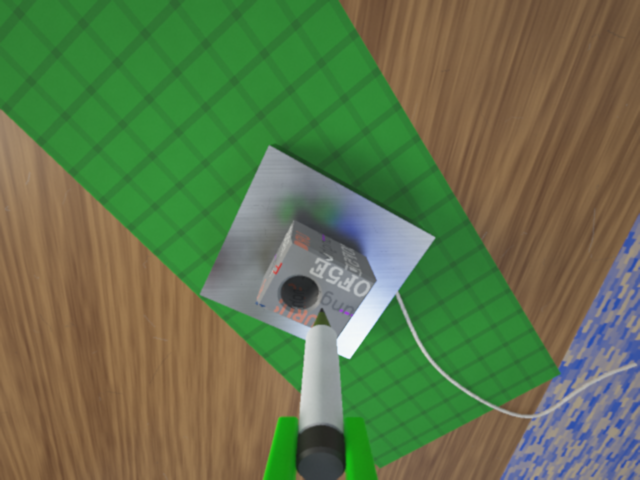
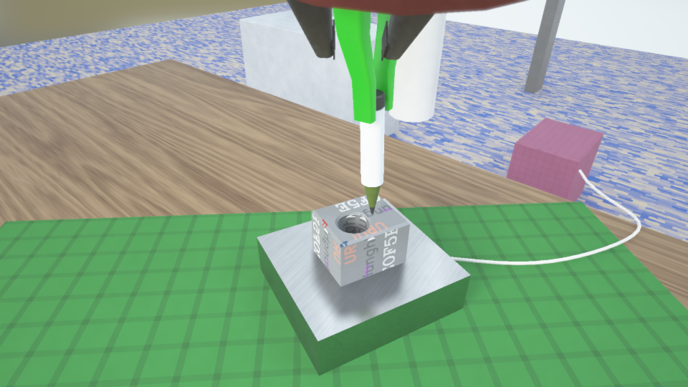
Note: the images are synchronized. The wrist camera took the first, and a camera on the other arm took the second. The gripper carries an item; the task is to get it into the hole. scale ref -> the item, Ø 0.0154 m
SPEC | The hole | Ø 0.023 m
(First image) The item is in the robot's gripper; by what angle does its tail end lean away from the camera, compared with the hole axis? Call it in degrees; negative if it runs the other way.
-2
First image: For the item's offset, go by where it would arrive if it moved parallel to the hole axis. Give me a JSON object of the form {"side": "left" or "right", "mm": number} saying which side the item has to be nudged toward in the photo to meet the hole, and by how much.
{"side": "left", "mm": 13}
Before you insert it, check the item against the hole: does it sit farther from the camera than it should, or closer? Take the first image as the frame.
Farther
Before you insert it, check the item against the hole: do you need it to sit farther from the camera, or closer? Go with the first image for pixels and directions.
Closer
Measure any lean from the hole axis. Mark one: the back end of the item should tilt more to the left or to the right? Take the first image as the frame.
right
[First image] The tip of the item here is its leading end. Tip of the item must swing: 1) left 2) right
1
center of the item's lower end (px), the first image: (321, 309)
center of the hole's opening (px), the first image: (299, 294)
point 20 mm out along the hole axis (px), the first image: (298, 313)
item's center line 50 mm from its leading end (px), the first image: (321, 369)
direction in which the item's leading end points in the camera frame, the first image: [0.01, -0.32, 0.95]
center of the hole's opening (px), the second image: (353, 222)
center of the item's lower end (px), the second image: (372, 213)
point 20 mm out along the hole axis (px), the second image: (354, 198)
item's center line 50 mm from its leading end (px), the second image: (372, 152)
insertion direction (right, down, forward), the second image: [-0.01, 0.84, 0.54]
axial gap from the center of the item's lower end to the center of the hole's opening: 0.003 m
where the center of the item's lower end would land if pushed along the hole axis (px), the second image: (372, 217)
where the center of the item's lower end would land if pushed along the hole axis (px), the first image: (321, 306)
